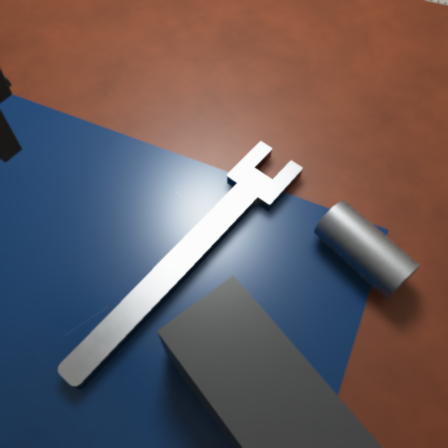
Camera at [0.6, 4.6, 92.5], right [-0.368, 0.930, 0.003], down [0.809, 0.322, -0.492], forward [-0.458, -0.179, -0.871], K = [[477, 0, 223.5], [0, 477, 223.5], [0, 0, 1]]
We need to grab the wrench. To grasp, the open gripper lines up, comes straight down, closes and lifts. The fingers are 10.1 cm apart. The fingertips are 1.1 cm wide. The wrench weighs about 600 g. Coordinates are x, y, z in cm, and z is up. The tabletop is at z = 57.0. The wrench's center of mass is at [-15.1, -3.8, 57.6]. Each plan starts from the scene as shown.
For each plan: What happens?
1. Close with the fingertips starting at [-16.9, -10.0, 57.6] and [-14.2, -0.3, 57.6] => It's held firmly, and lifts cleanly.
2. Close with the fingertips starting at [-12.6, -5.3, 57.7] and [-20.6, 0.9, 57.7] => A finger hits the wrench on the way in.
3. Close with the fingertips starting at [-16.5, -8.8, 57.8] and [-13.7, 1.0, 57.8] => It's held firmly, and lifts cleanly.
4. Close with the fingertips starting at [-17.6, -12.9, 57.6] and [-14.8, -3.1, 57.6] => A finger hits the wrench on the way in.
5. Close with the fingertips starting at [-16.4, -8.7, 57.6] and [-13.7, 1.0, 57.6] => It's held firmly, and lifts cleanly.
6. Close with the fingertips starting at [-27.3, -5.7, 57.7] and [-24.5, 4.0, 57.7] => It swings in the fingers, since they grip too far from its center of mass.
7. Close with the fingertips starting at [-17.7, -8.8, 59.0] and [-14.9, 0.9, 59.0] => The fingers miss it, and close on air.
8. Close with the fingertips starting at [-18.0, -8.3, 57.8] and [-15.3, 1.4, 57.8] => It's held firmly, and lifts cleanly.
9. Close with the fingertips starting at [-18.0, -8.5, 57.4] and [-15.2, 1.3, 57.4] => It's held firmly, and lifts cleanly.
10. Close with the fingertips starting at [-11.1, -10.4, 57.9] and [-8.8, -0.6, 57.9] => A finger hits the block on the way in.
